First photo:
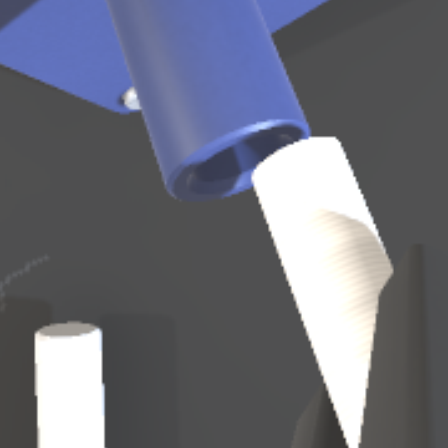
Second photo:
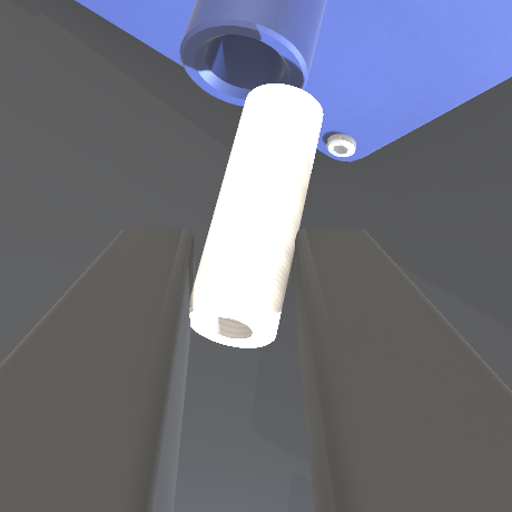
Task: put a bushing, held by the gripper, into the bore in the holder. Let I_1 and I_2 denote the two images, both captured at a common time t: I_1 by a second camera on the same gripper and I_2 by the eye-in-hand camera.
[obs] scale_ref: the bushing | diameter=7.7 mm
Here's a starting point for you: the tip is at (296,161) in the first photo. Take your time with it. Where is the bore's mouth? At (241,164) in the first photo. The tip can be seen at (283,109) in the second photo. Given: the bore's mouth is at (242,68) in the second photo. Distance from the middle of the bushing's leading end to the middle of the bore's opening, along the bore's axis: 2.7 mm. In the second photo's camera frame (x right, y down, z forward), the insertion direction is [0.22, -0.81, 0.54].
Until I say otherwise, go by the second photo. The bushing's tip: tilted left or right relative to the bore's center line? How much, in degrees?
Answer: 0°
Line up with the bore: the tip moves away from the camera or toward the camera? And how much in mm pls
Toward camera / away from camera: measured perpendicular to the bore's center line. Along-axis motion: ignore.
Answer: toward, 1.0 mm
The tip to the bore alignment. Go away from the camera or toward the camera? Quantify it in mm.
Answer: toward, 1.0 mm
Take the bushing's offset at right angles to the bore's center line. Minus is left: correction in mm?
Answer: -5.0 mm
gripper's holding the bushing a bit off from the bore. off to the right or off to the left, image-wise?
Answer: to the right
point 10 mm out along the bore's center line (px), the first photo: (283,276)
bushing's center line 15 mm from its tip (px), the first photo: (366,340)
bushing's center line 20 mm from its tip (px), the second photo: (239,290)
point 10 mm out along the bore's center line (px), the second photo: (218,150)
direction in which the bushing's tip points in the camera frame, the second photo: [0.22, -0.80, 0.56]
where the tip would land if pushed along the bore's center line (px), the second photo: (289,88)
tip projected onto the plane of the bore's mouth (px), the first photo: (284,132)
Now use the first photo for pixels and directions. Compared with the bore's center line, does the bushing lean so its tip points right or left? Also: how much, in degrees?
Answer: right, 1°
